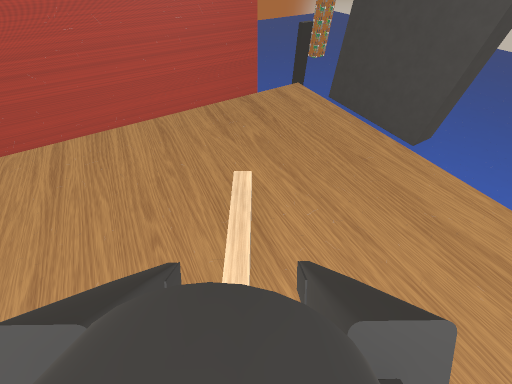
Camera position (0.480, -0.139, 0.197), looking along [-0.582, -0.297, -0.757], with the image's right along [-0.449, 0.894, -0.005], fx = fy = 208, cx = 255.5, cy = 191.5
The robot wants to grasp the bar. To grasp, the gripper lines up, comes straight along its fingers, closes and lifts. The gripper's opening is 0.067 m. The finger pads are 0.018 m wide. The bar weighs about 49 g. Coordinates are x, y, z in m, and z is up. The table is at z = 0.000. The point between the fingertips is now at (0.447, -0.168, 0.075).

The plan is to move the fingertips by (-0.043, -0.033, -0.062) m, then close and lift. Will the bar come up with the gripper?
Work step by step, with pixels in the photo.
Open fingertips: (201, 242) and (270, 241)
Their height above the table: 0.013 m
Way in: clear.
The fingers overlap it by 0.024 m from their tips.
Width at the pads: 0.021 m
Once gripped, the pads press on it head-on.
Weight: about 49 g
Center of mass: (239, 239)
The pads can hold that.
Answer: Yes
